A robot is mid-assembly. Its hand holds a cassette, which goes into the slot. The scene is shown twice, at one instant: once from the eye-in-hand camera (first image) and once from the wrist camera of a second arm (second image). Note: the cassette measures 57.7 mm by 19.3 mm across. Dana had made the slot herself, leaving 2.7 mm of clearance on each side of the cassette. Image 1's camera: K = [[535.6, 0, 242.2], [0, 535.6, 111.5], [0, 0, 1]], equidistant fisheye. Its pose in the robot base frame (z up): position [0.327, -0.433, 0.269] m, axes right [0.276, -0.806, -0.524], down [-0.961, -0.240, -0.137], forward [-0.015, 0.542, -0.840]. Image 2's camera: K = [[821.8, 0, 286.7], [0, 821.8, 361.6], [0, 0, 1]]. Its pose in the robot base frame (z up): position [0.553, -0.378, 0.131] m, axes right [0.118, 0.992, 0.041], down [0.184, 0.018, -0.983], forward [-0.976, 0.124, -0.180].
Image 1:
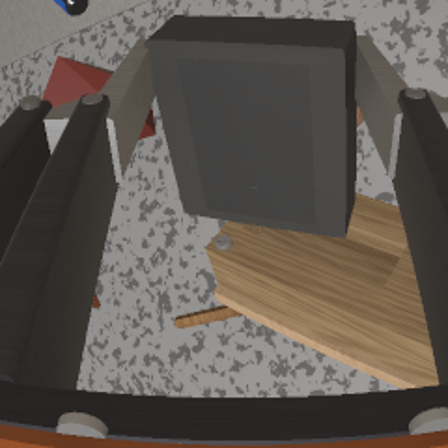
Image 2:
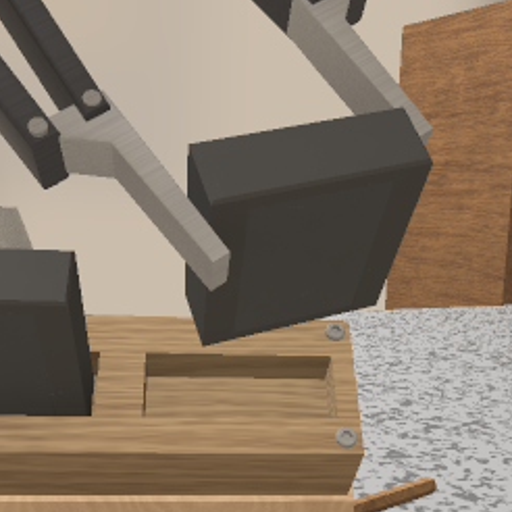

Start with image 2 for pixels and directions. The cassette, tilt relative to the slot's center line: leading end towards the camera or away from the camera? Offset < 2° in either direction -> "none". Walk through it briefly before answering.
If it were straight, the cassette would be seen about 39° from end-on
It's seen about 33° from end-on
Its rear end leans 39 - 33 = 6° towards the camera, so its leading end points away from the camera
Answer: Away

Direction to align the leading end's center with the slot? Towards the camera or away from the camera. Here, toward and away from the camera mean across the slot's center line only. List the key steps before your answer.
Image 2: leading end at (281, 301), slot at (240, 385)
Image 1: leading end at (269, 209), slot at (324, 234)
Let g be the gap along the axis, d the offset away from image 2's camera, and s the offset to the right in image 2
s ≈ 9.0 mm
In image 2 it looks 28.0 mm out along the axis: 0.54 g + 0.84 d - 0.03 s = 28.0
In image 1 it looks 10.8 mm out along the axis: 0.63 g - 0.57 d + 0.53 s = 10.8
Solving: g = 25.3 mm, d = 17.4 mm
Answer: Towards

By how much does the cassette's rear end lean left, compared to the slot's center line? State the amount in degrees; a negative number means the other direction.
-1

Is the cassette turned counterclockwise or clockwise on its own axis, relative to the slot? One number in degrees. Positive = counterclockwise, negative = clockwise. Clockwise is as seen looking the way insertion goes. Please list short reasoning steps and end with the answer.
Across its leading end, its midline runs from (196, 321) to (362, 283)
Matched to the slot, that would run from (192, 299) to (367, 304)
So it's rolled about 17° counterclockwise
Answer: 17

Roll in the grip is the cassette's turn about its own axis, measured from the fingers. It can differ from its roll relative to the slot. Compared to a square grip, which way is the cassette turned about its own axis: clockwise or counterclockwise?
Clockwise

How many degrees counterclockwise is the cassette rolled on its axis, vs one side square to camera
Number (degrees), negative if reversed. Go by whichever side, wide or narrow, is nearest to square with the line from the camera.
29

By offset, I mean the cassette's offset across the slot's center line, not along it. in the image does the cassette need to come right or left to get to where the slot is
left

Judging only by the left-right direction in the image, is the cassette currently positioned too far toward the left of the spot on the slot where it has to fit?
No
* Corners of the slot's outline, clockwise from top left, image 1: (274, 189), (411, 238), (384, 286), (241, 228)
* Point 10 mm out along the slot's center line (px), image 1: (323, 217)
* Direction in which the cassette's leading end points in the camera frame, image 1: [0.11, 0.84, 0.54]
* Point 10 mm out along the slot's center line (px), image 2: (242, 368)
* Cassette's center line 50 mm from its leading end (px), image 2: (302, 200)
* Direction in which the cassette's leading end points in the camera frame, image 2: [-0.12, 0.47, 0.87]
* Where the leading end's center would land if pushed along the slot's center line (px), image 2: (273, 347)
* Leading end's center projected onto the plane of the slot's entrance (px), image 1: (278, 252)
